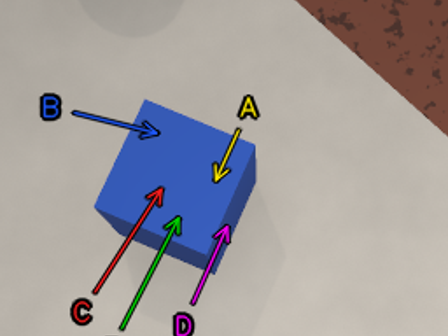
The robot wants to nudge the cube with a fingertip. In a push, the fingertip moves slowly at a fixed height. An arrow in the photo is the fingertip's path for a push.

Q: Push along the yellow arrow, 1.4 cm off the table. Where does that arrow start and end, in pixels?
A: From (238, 129) to (216, 180)

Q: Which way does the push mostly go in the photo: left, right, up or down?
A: down

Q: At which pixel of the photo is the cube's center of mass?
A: (182, 193)

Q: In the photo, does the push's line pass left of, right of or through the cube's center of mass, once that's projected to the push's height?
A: Right of it

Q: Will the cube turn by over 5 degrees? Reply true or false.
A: true
